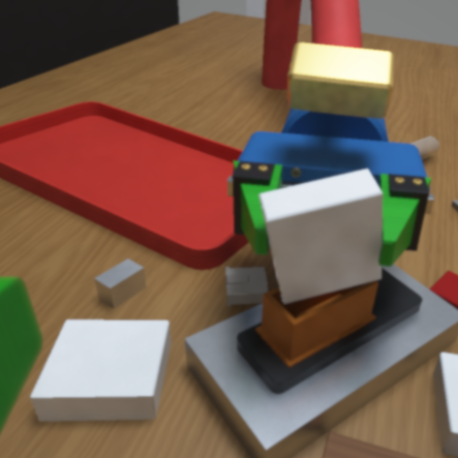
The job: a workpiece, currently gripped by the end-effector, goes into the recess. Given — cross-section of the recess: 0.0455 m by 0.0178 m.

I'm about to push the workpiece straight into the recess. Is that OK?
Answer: No. Swing the workpiece's tail end 10° to the right and 11° further from the camera, pivoting on its leading end. Roll it 25° anticlockwise, as seen from its tail end. Move the workpiece 1.8 mm to the left. Then guide it straight in.
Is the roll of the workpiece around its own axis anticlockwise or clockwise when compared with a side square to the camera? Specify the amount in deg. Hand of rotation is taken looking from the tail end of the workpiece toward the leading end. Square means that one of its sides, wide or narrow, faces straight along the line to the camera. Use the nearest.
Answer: Anticlockwise, 11°
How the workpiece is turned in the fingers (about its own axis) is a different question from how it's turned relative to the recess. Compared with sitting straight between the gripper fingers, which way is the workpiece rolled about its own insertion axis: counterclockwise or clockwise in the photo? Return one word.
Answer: counterclockwise
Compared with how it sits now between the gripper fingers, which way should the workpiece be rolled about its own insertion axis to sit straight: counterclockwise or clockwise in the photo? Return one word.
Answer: clockwise
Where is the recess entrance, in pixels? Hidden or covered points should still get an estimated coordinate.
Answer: [322, 287]
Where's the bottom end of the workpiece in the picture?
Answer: [328, 278]
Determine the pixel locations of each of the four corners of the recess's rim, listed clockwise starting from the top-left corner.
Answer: [270, 294], [345, 261], [371, 280], [295, 319]
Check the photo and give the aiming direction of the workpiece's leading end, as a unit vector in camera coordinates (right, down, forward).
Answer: [0.10, 0.72, 0.68]
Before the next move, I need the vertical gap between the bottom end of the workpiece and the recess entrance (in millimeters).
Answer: 6.1 mm
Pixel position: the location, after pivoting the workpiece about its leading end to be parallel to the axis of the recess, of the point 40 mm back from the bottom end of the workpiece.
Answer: [340, 202]
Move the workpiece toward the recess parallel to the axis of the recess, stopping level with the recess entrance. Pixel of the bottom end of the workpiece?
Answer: [326, 288]
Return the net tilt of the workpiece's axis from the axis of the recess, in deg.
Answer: 14°
